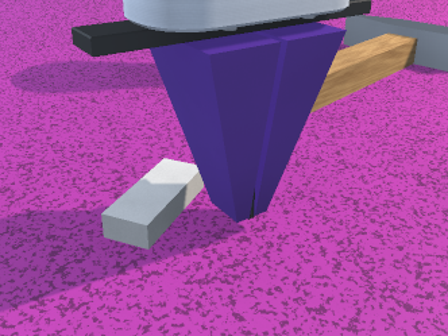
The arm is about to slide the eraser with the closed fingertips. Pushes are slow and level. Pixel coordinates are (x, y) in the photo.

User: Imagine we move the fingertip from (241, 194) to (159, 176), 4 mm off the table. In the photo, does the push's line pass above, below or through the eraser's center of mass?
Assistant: Above it

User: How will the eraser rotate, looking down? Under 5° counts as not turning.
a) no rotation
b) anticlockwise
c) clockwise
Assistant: b
